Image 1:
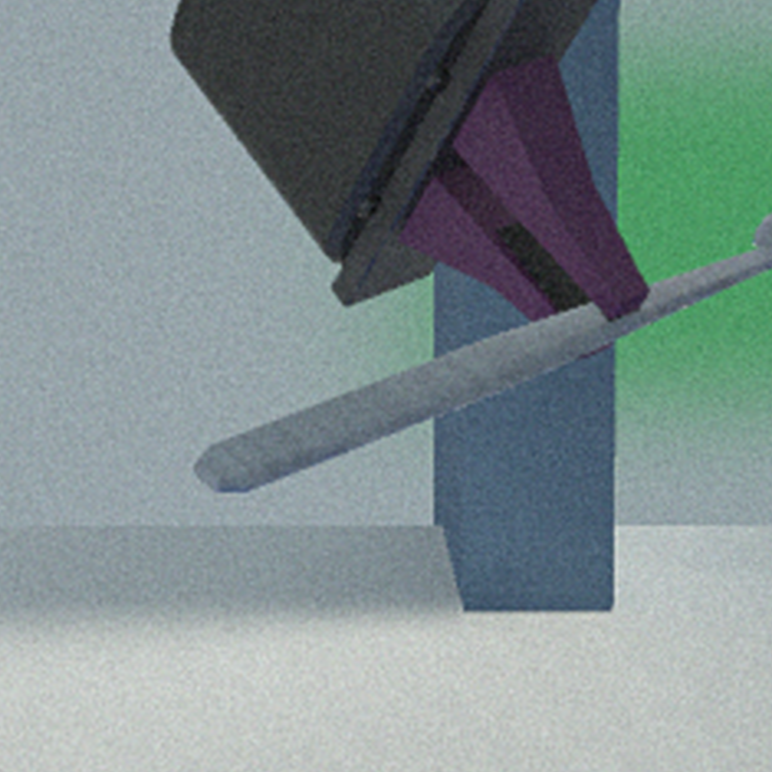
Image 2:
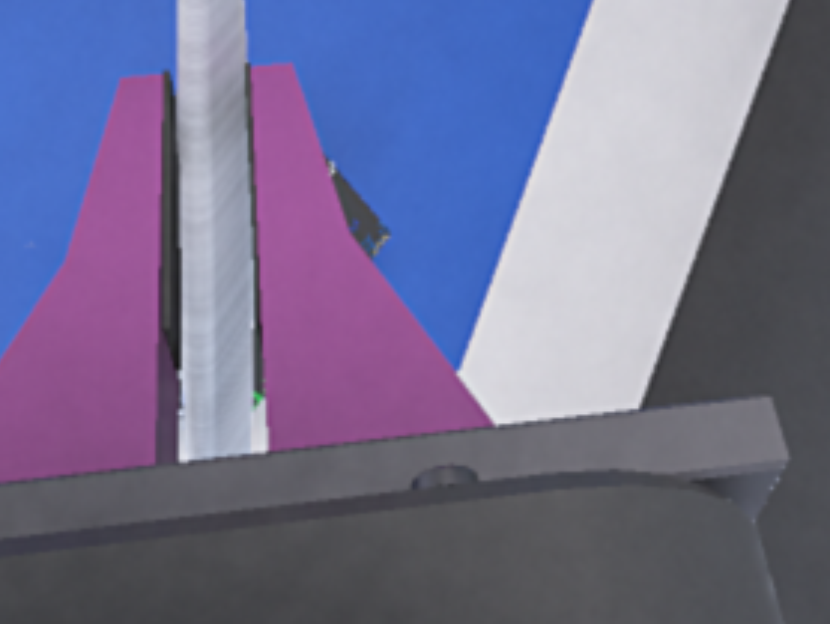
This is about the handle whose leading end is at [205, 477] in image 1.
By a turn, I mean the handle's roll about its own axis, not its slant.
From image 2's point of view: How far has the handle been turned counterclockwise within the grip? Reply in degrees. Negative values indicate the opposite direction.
-31

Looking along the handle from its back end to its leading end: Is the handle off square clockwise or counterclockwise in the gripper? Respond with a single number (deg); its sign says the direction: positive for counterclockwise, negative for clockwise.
-31

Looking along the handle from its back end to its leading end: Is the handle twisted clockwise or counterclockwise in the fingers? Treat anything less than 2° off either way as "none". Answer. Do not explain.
Clockwise
